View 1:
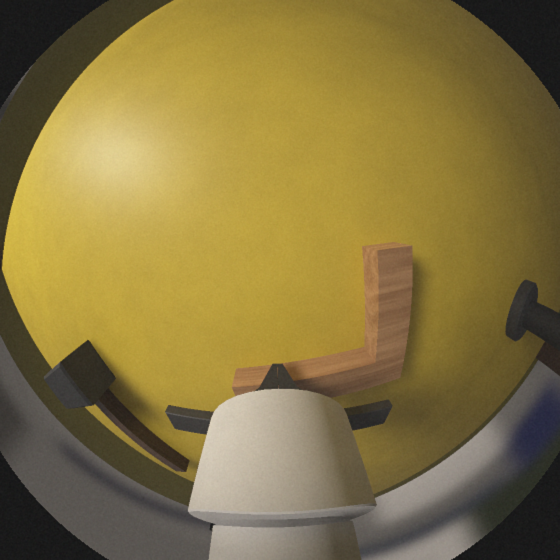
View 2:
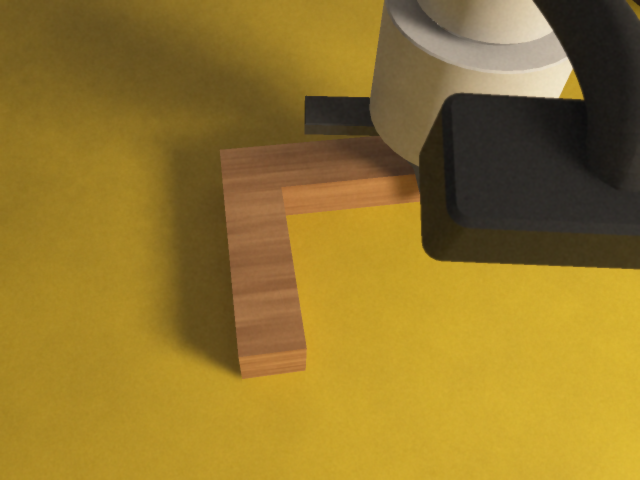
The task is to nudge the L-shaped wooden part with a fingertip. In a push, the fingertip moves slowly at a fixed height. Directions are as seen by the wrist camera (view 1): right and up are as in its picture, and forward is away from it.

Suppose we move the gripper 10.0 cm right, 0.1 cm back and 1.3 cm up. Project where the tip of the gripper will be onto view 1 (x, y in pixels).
(409, 338)

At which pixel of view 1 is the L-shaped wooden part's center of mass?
(346, 352)

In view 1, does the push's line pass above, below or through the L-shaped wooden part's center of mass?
Through it

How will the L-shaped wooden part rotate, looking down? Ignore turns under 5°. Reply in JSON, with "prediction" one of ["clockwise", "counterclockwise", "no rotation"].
{"prediction": "no rotation"}
